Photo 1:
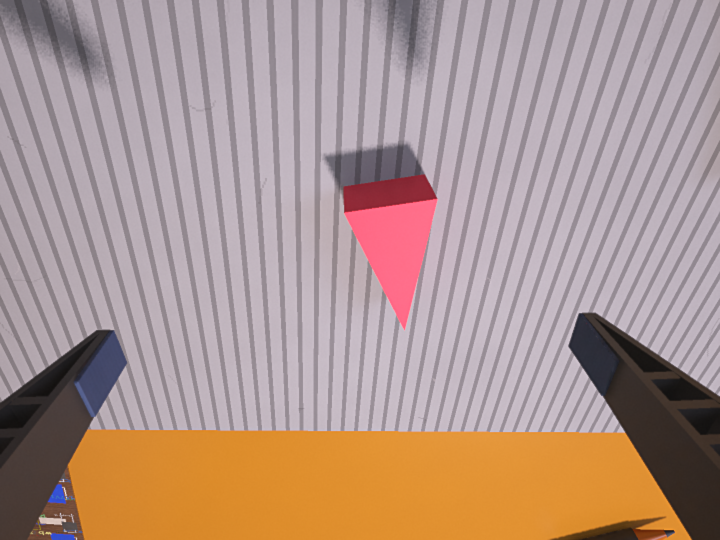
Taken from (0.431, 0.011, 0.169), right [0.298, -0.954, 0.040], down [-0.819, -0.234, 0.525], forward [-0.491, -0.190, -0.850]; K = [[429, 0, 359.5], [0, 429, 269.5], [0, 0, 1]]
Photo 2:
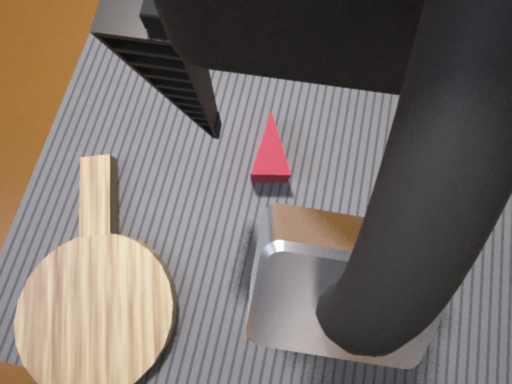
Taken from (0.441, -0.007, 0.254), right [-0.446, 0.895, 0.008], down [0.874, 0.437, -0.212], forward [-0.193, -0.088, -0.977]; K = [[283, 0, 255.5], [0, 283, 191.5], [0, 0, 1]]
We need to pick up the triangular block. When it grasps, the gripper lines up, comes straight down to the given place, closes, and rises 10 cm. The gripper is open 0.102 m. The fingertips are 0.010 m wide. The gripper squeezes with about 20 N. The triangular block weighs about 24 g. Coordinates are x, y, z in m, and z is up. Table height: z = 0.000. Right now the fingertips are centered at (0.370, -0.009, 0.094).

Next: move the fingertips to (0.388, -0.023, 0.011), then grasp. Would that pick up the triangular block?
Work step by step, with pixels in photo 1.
Open fingertips: (260, 167) and (529, 160)
Their height above the table: 0.011 m
Way in: clear.
Between the pads: nothing. They close 0.003 m to the side of it.
Answer: No.

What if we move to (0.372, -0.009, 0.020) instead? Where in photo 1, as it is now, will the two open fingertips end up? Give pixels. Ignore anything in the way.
(208, 205) and (484, 197)
